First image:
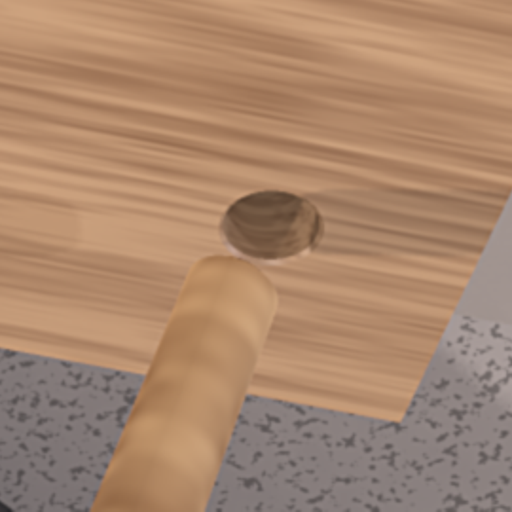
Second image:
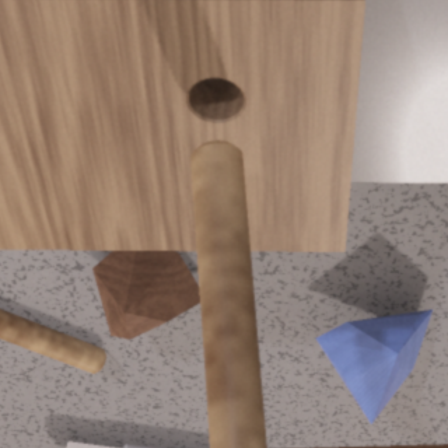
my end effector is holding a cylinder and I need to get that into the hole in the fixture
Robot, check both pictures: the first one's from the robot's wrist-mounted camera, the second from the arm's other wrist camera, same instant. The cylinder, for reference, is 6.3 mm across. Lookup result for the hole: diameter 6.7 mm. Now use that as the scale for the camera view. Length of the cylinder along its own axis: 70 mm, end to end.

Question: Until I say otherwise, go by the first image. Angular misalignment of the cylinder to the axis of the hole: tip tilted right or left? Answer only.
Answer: right
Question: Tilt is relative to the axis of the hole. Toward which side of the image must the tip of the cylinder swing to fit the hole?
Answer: Left
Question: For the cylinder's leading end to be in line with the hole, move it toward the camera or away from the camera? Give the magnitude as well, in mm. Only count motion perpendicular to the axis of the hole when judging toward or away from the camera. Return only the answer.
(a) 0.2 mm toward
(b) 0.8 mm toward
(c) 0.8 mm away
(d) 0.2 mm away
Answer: c
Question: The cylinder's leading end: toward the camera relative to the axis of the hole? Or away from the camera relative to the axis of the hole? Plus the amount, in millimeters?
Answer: toward, 0.8 mm
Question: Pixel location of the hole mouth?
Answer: (271, 228)
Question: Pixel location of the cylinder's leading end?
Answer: (236, 280)
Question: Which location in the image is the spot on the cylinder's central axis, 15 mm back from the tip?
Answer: (168, 455)
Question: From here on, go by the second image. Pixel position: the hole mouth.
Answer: (216, 100)
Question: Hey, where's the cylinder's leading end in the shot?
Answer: (216, 149)
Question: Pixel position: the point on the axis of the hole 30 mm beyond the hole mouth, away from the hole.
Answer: (204, 299)
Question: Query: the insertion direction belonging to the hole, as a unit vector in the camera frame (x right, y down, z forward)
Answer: [0.01, -0.82, 0.57]
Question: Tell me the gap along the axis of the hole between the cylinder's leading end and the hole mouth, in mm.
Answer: 5.4 mm
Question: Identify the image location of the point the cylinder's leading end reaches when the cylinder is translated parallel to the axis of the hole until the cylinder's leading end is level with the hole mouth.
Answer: (218, 117)
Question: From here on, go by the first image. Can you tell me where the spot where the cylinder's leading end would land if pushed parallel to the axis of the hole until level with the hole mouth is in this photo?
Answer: (232, 222)
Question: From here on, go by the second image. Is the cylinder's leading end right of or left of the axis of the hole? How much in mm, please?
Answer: right, 0.3 mm
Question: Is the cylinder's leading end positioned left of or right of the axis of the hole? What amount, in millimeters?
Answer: right, 0.3 mm
